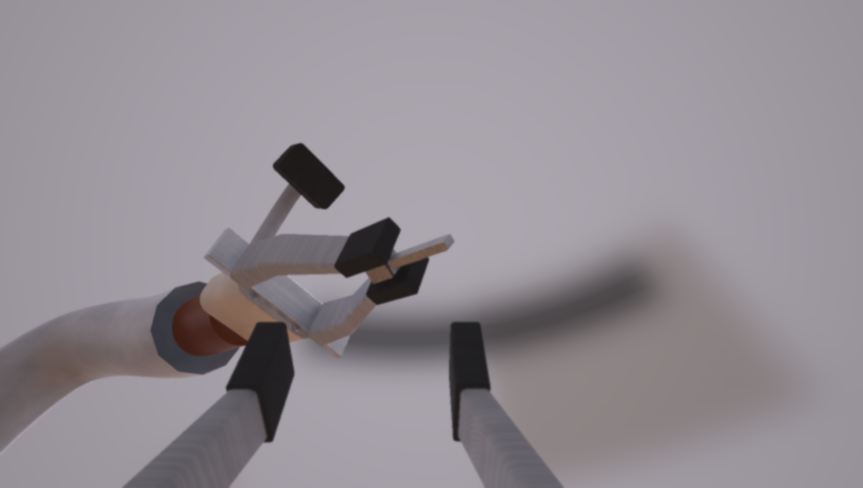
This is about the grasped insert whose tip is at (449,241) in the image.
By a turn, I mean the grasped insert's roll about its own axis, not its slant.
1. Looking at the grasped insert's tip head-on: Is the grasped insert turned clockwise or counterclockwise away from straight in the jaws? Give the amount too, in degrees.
18° clockwise
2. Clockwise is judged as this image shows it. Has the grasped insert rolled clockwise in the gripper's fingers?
Yes
